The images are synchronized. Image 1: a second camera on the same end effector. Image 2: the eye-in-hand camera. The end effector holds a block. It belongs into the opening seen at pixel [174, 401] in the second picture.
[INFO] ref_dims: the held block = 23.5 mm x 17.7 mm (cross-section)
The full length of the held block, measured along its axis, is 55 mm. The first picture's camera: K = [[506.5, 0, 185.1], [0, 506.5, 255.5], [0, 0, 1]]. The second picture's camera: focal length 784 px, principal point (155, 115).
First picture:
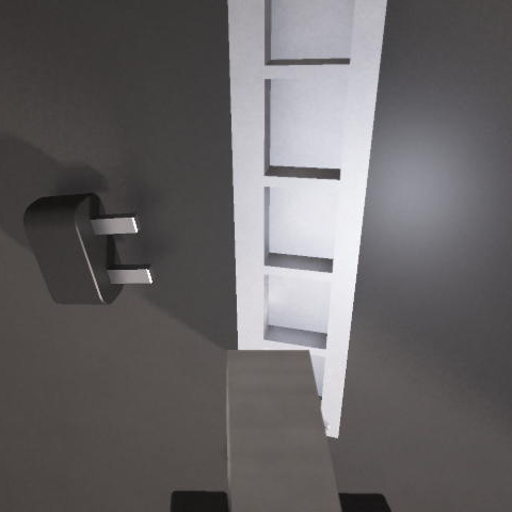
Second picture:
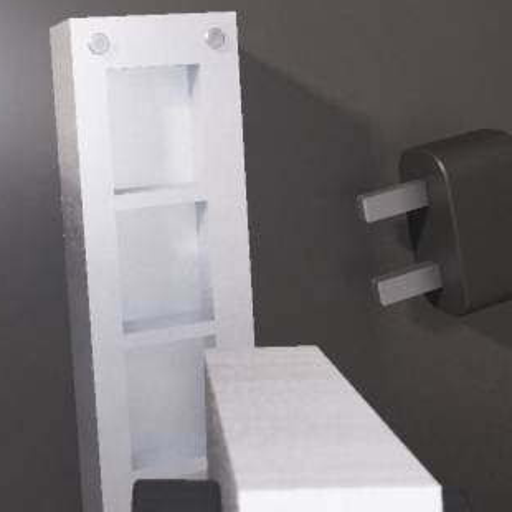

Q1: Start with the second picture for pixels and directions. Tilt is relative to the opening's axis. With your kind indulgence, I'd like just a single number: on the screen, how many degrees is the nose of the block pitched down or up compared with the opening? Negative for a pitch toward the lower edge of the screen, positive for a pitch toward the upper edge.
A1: -6°
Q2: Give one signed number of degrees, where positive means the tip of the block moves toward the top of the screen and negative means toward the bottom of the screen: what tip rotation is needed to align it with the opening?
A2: 6
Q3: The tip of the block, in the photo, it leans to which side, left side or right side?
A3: right
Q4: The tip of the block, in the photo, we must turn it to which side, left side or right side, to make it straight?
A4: left
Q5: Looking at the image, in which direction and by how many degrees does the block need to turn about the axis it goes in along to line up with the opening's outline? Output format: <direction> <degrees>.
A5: counterclockwise 3
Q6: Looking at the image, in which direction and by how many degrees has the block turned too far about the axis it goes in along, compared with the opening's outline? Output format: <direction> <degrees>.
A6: clockwise 3
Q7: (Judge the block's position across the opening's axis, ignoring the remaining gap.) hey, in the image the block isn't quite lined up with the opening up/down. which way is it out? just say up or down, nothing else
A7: up
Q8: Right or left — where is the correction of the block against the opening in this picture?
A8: Right
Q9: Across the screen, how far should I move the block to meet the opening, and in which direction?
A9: 0.8 mm to the right
